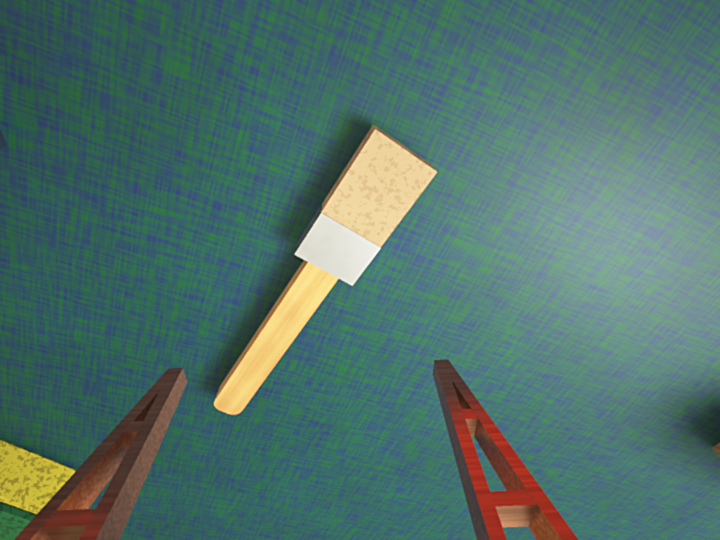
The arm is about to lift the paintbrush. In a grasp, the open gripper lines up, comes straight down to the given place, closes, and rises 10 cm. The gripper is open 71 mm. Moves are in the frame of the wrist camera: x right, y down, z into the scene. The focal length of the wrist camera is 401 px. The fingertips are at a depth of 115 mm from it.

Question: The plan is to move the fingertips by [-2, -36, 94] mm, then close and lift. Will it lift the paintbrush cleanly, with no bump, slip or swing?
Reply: Yes

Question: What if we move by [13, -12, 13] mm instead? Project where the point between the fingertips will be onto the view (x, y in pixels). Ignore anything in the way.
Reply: [355, 321]

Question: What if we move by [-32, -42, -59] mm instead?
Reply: [31, 177]

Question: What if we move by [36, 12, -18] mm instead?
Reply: [452, 438]

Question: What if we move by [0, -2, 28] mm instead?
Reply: [320, 347]

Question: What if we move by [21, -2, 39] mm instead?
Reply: [376, 340]

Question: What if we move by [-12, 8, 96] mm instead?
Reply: [310, 340]

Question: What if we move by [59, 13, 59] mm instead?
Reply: [463, 365]

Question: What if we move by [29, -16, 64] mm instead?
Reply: [393, 299]
